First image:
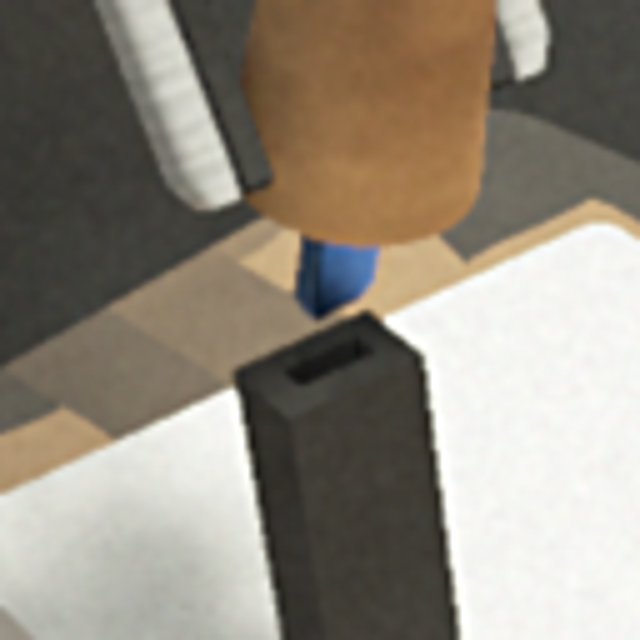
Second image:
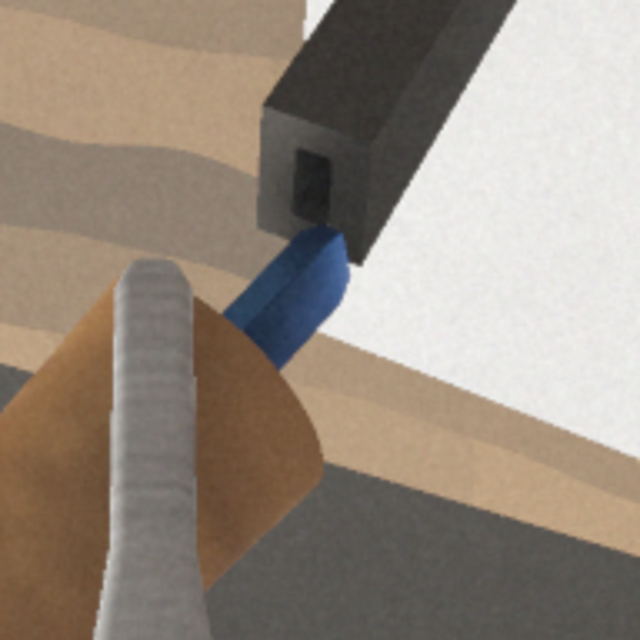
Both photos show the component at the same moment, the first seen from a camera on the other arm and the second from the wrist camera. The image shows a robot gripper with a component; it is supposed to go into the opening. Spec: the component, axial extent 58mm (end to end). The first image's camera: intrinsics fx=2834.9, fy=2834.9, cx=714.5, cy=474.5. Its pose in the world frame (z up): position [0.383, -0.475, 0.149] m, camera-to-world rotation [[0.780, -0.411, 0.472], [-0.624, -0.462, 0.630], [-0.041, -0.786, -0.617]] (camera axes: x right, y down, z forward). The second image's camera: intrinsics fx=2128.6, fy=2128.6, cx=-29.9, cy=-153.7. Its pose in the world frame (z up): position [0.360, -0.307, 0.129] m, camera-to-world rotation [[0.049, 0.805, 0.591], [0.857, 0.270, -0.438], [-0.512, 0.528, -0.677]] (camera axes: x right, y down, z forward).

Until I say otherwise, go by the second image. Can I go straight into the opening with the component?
Not yet. Tilt the component's rear end 10° right and 12° to the near side, pivoting on its tip. Twist it 10° clockwise, as seen from its rear end. Shift the component 3.2 mm left and 1.2 mm to the near side. Then slide it straight in.
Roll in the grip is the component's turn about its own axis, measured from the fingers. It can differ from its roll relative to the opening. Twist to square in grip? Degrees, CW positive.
+9°
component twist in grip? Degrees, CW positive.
-9°
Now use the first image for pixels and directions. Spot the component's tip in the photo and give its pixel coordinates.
(331, 304)
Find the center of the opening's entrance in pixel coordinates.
(329, 361)
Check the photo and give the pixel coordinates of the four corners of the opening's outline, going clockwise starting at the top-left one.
(280, 371), (357, 336), (377, 352), (300, 387)
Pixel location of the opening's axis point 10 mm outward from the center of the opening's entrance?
(309, 232)
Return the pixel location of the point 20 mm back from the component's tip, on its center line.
(369, 59)
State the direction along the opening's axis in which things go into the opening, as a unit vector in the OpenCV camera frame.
[0.04, 0.79, 0.62]
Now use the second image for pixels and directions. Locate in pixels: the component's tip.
(337, 250)
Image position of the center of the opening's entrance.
(311, 187)
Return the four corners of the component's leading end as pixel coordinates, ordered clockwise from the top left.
(322, 223), (342, 233), (351, 278), (332, 268)
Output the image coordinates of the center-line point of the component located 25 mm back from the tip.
(58, 546)
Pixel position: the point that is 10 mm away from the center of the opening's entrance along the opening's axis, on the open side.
(241, 298)
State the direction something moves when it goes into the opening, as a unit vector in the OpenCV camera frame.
[0.51, -0.53, 0.68]
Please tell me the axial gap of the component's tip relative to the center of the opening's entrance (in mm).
2.1 mm
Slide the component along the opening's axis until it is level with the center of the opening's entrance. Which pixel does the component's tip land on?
(351, 228)
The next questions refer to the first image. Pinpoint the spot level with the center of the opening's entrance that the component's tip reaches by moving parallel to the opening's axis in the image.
(335, 331)
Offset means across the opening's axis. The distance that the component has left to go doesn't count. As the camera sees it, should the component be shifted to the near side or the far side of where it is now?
the near side
